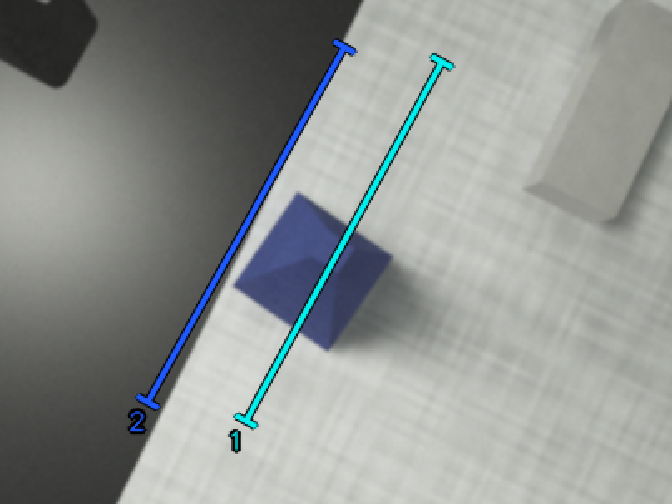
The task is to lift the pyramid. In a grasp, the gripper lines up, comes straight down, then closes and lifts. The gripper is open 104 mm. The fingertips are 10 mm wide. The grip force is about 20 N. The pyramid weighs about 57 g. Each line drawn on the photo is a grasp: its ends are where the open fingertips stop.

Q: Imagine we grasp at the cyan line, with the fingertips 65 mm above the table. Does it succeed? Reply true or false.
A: true
